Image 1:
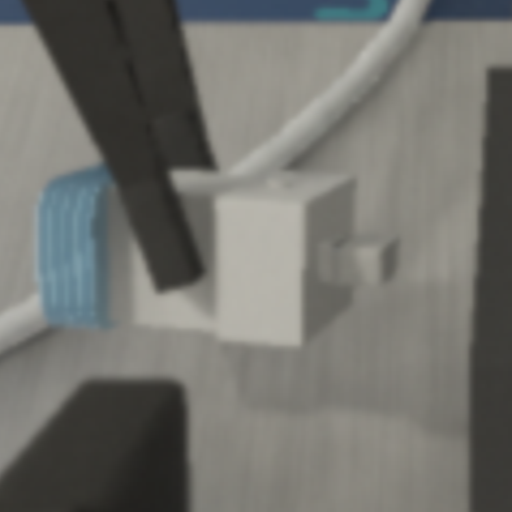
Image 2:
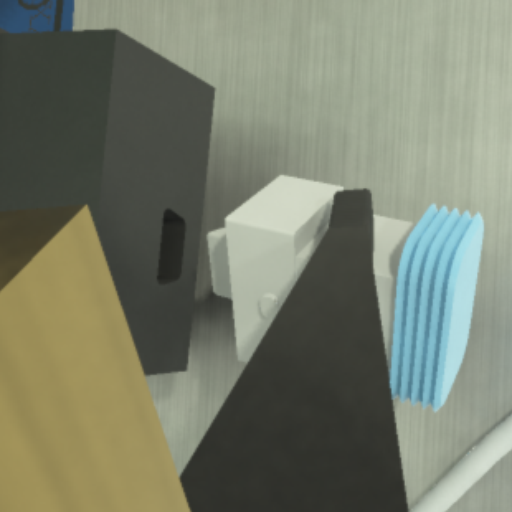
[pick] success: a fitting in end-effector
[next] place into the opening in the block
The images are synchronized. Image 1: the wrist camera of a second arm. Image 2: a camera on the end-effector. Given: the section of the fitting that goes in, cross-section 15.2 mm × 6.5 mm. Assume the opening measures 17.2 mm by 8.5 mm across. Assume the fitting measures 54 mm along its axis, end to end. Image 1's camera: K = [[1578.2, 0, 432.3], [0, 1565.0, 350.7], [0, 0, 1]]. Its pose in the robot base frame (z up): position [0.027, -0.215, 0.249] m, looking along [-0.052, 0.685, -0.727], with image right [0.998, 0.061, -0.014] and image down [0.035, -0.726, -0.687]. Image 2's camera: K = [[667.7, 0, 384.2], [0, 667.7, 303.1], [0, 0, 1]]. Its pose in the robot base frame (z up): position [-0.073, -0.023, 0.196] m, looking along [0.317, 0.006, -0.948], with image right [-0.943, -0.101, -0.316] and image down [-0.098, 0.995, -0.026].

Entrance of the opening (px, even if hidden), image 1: (479, 288)
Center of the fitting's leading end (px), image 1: (389, 261)
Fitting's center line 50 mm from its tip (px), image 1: (100, 240)
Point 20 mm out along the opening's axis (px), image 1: (357, 284)
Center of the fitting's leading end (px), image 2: (218, 258)
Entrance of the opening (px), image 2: (172, 248)
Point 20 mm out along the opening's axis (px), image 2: (250, 254)
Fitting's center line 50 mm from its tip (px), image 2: (444, 311)
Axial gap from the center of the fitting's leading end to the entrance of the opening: 14.7 mm
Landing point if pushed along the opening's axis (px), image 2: (160, 252)
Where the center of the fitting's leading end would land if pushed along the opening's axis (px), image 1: (479, 264)

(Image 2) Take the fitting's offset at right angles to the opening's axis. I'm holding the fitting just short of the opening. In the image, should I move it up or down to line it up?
up

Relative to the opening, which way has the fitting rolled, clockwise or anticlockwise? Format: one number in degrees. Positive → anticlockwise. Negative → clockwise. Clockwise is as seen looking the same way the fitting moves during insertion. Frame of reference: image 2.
32.3

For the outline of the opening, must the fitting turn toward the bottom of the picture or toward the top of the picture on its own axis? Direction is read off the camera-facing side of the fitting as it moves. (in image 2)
Up

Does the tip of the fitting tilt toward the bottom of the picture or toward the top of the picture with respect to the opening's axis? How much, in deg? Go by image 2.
Up, 7.3°

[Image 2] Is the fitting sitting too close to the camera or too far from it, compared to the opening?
Too close

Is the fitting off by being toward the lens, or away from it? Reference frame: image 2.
Toward the lens, 4.0 mm.

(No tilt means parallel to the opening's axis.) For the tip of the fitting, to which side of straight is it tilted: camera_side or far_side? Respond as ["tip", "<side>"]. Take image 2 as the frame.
["tip", "camera_side"]

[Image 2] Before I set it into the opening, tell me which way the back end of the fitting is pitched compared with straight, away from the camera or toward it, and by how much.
Away from the camera by 3.4°

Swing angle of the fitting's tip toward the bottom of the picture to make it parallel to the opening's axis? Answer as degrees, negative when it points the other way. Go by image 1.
-2.3

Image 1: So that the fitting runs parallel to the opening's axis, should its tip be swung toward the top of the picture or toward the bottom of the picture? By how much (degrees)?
Up, 2.3°
